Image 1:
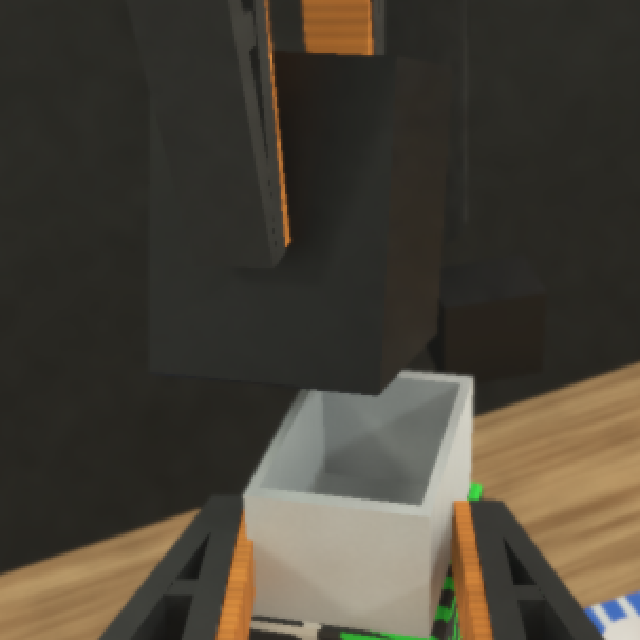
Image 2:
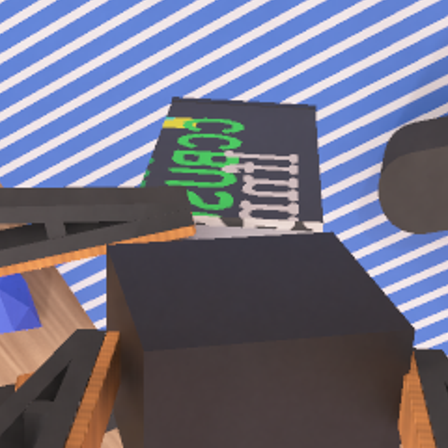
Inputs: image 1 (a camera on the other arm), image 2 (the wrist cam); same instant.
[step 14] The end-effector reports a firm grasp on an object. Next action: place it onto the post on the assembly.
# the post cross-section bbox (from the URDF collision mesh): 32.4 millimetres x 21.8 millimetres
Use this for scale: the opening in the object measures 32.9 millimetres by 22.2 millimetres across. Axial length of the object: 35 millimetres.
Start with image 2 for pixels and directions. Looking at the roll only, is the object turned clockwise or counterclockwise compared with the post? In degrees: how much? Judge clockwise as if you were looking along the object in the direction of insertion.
0°
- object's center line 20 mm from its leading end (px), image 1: [312, 186]
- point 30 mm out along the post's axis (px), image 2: [205, 414]
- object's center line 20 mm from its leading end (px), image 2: [250, 371]
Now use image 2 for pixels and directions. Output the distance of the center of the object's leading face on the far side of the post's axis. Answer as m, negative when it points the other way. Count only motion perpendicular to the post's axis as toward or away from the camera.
-0.0074
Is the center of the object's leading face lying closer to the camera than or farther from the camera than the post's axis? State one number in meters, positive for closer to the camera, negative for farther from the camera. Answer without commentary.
0.0074
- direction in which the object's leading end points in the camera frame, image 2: [-0.26, -0.42, 0.87]
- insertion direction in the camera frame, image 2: [0.03, -0.42, 0.91]
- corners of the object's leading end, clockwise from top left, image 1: [148, 374], [251, 319], [436, 335], [379, 397]
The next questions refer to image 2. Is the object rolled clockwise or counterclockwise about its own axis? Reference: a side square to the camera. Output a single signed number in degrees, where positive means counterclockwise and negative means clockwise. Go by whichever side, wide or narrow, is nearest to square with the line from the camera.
-26
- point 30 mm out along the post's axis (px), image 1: [361, 204]
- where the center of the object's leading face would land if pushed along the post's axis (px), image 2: [222, 284]
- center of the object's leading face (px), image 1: [307, 353]
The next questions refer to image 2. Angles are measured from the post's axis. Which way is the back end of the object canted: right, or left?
It's canted right.
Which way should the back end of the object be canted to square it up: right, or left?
It should be canted left.
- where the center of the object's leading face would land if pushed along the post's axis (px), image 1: [310, 423]
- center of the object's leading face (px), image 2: [219, 310]
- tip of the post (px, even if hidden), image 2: [218, 322]
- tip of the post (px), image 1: [366, 431]
